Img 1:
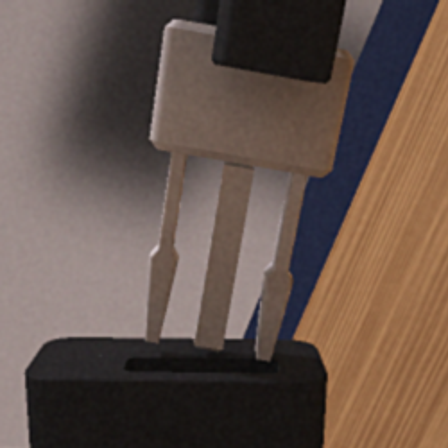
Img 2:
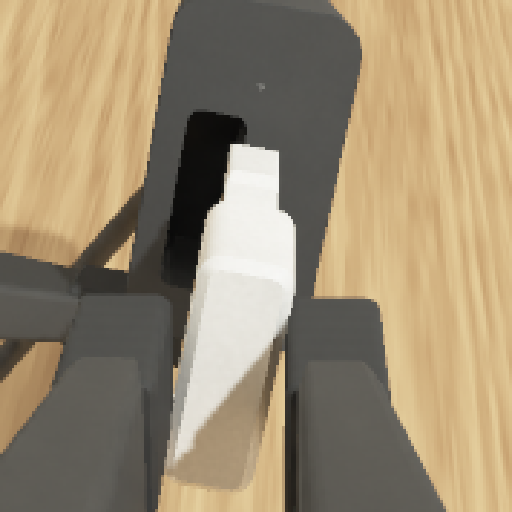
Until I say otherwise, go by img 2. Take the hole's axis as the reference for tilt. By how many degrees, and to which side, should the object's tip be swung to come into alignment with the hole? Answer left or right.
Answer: 2.4 degrees, left
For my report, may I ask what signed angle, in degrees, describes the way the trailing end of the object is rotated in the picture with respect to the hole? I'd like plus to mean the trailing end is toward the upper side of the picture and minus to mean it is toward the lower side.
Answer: -8.5°
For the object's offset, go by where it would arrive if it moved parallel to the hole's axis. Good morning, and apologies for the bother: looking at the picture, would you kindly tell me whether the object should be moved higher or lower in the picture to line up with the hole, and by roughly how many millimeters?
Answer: Higher, by 1.6 mm
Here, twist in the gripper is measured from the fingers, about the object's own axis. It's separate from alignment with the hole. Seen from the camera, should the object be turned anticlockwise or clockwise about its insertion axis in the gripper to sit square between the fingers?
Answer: Anticlockwise
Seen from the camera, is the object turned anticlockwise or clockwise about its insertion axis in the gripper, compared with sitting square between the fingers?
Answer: Clockwise
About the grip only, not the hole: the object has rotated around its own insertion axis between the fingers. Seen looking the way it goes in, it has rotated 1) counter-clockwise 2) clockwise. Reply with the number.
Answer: 2
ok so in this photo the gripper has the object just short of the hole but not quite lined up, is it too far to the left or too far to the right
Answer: too far to the right
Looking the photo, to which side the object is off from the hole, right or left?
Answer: Right
